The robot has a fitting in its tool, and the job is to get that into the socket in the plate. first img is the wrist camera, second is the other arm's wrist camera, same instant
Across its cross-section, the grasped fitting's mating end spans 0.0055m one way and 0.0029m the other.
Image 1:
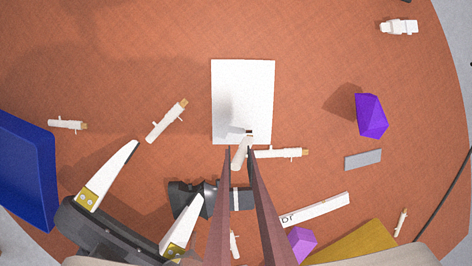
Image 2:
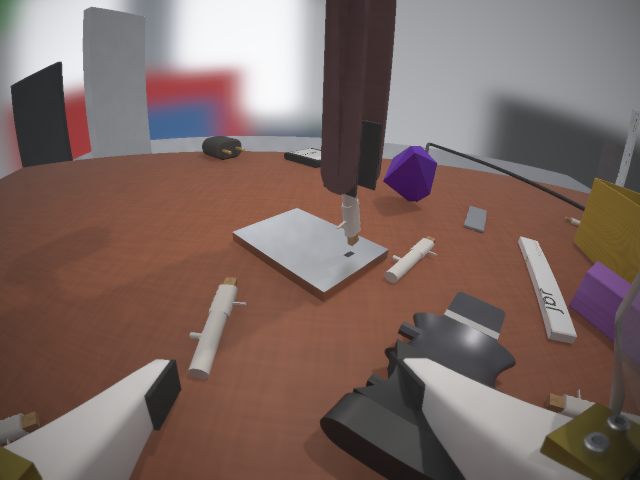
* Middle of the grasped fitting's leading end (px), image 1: (250, 136)
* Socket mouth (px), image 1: (248, 131)
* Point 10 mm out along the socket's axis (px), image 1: (250, 135)
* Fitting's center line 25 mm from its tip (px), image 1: (244, 148)
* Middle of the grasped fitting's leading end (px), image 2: (353, 242)
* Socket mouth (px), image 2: (349, 254)
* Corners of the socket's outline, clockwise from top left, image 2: (343, 254), (350, 250), (355, 253), (348, 257)
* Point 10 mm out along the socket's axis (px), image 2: (351, 237)
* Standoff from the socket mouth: 7.5 mm
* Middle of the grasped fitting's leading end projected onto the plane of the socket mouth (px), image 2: (351, 254)
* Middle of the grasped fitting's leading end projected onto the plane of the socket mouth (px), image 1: (249, 133)

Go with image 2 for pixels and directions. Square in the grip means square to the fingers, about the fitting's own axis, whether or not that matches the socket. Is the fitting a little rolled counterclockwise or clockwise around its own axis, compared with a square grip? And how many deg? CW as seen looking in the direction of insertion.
Can't tell exactly from this view: probably between 18 degrees clockwise and 20 degrees counterclockwise. I'd look again from closer, or from another side.

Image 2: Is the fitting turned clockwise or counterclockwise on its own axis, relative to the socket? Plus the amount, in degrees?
Can't tell exactly from this view: probably between 5 degrees clockwise and 33 degrees counterclockwise. A closer look or another angle would help.

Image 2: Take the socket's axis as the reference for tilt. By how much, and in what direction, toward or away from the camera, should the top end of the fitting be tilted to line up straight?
14° away from the camera

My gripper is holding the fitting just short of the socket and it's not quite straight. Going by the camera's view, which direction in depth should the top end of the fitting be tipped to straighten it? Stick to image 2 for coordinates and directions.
Away from the camera

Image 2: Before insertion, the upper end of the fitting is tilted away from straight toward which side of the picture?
Left

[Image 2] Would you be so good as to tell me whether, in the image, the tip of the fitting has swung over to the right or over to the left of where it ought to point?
It has swung 8° over to the right.

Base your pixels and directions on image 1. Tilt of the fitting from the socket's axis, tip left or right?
Right

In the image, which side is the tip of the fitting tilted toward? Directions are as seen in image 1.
Right
